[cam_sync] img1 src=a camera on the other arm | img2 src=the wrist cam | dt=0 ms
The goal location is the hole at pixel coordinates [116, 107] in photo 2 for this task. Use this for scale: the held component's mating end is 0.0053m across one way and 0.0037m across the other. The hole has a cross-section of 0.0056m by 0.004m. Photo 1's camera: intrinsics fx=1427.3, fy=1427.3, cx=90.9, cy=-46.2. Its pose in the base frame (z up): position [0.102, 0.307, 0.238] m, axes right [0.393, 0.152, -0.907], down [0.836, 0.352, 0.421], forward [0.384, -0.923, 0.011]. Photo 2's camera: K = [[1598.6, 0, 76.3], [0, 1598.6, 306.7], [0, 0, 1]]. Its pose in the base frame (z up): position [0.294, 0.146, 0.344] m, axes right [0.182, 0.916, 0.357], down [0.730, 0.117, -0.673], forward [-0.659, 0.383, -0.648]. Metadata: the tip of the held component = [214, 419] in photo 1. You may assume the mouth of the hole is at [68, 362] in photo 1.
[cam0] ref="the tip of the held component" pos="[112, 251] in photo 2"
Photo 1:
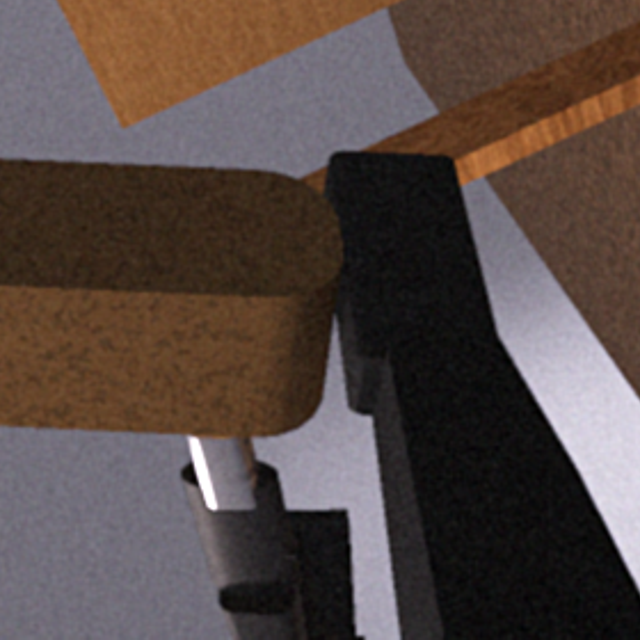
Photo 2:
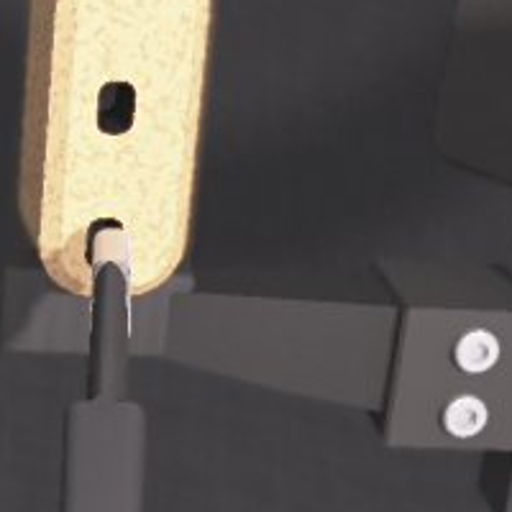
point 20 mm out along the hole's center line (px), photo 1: [63, 526]
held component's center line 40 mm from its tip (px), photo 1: [269, 628]
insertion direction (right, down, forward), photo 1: [0.03, -0.88, -0.47]
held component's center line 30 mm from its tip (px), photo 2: [104, 442]
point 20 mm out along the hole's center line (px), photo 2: [163, 167]
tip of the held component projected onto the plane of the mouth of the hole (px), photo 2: [99, 229]
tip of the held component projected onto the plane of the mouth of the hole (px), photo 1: [220, 363]

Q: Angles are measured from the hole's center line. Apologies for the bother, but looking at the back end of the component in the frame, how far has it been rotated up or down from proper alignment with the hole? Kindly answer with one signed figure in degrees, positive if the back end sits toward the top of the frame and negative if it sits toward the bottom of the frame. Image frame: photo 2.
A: -11°

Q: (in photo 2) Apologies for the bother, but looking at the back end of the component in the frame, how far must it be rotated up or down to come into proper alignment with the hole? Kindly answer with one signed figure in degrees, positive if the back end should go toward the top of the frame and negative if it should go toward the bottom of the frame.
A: +11°

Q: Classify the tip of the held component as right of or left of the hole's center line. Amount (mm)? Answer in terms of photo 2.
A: left, 1.6 mm

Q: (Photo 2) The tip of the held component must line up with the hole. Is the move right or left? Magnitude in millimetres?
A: right, 1.6 mm

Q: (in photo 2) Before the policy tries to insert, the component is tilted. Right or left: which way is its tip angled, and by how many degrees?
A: Right, 13 degrees

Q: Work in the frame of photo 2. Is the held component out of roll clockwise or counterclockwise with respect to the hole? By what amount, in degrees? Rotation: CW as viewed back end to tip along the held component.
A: counterclockwise, 7 degrees

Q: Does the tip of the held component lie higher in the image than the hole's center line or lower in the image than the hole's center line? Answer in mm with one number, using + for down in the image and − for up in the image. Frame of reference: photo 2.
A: 12.7

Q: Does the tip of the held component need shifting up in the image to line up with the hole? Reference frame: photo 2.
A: yes
